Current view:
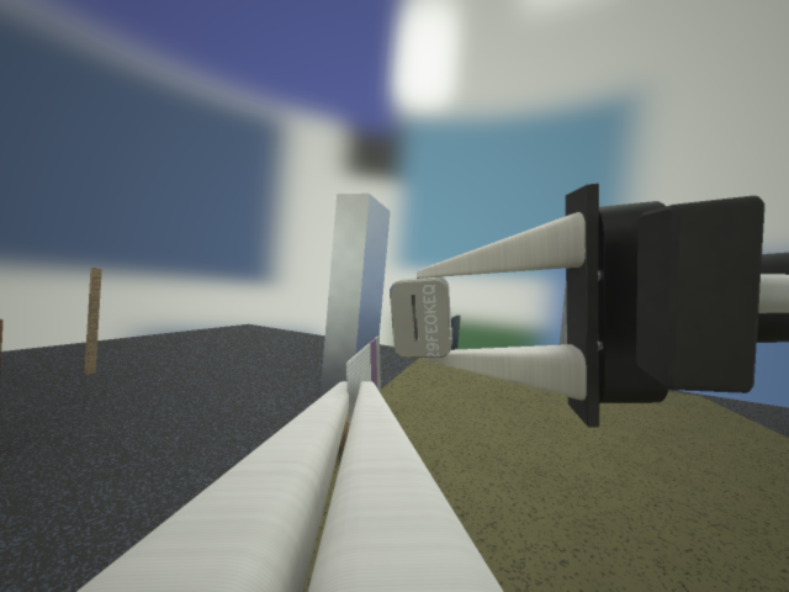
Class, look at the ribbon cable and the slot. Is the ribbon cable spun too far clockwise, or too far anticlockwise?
clockwise
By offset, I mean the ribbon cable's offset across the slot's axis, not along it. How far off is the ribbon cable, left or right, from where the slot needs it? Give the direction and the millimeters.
6 mm left
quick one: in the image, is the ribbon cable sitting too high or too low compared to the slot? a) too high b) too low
b
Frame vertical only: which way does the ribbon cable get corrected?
Toward the top
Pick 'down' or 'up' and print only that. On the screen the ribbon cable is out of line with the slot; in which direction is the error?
down
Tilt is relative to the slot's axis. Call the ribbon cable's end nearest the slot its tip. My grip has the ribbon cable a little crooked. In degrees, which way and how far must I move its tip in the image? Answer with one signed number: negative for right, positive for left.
2°
